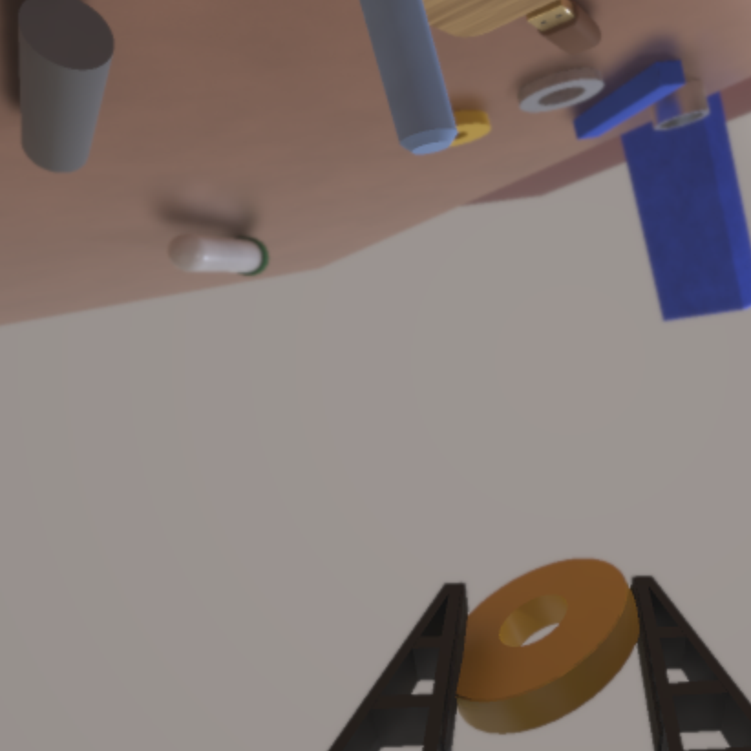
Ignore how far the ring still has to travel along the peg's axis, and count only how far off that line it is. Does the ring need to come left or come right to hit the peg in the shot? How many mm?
Right, 5.3 mm

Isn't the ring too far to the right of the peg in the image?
No

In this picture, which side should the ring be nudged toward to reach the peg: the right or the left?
It should be nudged toward the right.

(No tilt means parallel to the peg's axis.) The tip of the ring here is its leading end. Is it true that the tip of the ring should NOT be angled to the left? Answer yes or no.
yes

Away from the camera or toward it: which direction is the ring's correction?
Away from the camera.
